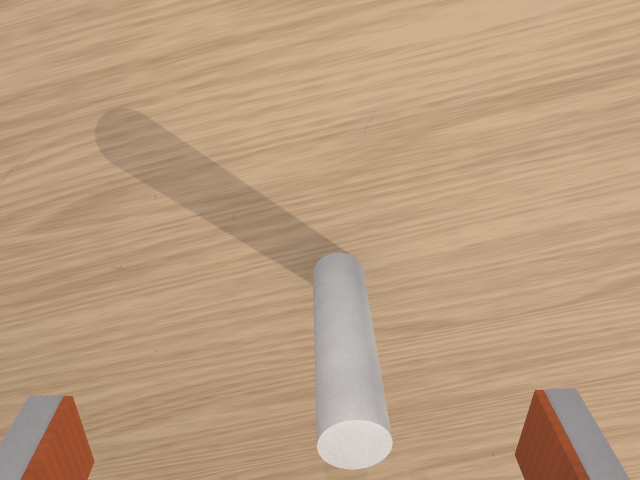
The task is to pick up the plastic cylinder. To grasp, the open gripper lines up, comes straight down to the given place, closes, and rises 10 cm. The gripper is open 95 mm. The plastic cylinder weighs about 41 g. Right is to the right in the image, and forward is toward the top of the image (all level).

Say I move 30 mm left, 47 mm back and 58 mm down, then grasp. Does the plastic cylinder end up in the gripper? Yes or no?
No

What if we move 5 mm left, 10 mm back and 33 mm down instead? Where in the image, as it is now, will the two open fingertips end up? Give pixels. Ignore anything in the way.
(119, 356) and (458, 353)

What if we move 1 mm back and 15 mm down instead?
(109, 378) and (499, 374)

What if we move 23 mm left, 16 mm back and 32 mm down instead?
(58, 375) and (393, 371)

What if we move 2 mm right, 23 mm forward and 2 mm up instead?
(64, 357) and (562, 351)

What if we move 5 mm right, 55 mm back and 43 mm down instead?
(183, 433) and (461, 429)

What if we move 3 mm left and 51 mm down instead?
(137, 288) and (454, 286)
